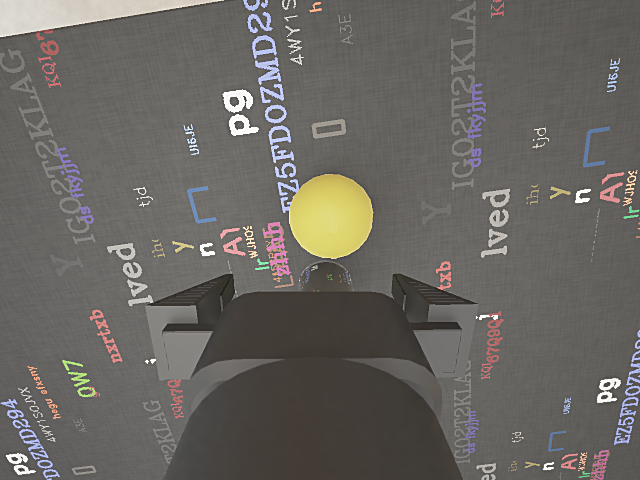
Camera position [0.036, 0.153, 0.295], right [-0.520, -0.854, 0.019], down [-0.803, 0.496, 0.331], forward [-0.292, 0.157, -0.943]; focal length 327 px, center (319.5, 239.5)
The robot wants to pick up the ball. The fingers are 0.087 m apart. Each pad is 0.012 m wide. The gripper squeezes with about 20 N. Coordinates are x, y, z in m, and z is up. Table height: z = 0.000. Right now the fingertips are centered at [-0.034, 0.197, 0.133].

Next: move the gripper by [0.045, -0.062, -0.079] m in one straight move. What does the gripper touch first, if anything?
Nothing

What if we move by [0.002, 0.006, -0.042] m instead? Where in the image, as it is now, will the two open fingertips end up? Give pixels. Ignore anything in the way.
[238, 257] and [368, 257]

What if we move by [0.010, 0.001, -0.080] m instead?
[249, 227] and [362, 227]

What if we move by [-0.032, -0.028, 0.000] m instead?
[308, 302] and [461, 302]

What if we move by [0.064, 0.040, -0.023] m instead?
[121, 213] and [272, 214]

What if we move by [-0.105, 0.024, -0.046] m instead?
[302, 373] and [412, 372]

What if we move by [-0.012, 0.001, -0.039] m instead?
[256, 270] and [385, 270]

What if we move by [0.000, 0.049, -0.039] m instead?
[188, 291] and [315, 291]

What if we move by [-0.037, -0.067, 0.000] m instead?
[373, 277] and [529, 276]
